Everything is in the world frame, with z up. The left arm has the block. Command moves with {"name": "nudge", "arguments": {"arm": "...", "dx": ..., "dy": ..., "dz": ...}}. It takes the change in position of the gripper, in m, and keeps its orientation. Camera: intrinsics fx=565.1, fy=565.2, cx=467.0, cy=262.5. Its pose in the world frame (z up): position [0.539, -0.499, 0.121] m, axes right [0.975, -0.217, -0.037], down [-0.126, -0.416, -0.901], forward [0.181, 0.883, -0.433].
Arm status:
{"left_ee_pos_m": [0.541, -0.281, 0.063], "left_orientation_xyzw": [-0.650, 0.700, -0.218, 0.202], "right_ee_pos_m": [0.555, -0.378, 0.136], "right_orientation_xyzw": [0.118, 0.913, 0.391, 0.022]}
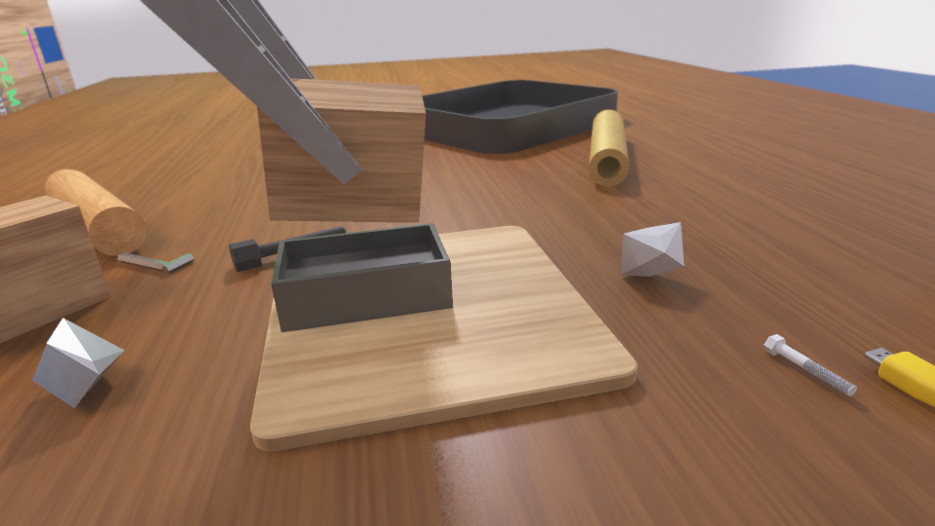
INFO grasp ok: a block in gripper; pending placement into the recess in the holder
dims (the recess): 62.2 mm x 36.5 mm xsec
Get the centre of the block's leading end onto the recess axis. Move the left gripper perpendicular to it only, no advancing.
{"name": "nudge", "arguments": {"arm": "left", "dx": 0.003, "dy": -0.008, "dz": 0.000}}

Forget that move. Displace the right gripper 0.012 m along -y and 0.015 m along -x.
{"name": "nudge", "arguments": {"arm": "right", "dx": -0.015, "dy": -0.012, "dz": 0.000}}
